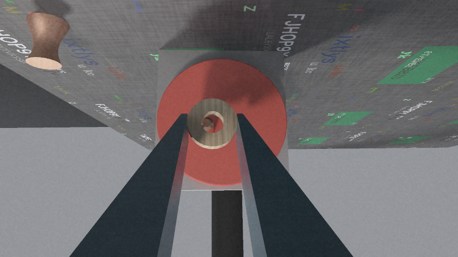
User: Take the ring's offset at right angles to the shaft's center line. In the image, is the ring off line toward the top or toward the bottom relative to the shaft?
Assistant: Toward the bottom

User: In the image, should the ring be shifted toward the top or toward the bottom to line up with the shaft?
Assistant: Toward the top

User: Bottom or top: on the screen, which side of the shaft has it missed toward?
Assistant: bottom

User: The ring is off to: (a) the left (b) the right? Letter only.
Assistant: b
